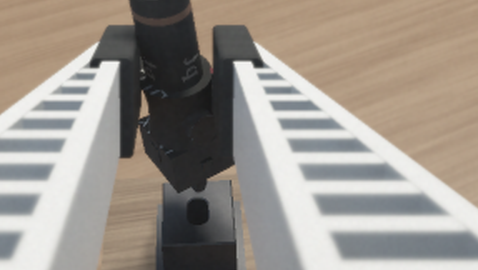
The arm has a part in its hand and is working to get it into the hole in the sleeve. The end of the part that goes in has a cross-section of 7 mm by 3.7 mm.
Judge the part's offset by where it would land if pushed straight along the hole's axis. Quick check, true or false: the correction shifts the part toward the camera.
True
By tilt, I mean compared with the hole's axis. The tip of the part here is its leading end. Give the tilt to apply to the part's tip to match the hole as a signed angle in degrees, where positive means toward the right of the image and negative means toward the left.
-5.5°
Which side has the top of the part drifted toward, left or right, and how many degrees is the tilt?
Left, 5.5°
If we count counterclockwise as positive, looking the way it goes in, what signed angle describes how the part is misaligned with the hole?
28.3°
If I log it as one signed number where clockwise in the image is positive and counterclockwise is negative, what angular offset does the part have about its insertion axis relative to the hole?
-28.3°
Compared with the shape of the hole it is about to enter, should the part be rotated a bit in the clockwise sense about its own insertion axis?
Yes
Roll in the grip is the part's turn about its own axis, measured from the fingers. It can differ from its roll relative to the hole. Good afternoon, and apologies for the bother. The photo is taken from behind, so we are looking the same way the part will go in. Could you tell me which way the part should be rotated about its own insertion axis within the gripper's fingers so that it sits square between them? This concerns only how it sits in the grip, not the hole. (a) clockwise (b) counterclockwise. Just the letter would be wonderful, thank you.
a
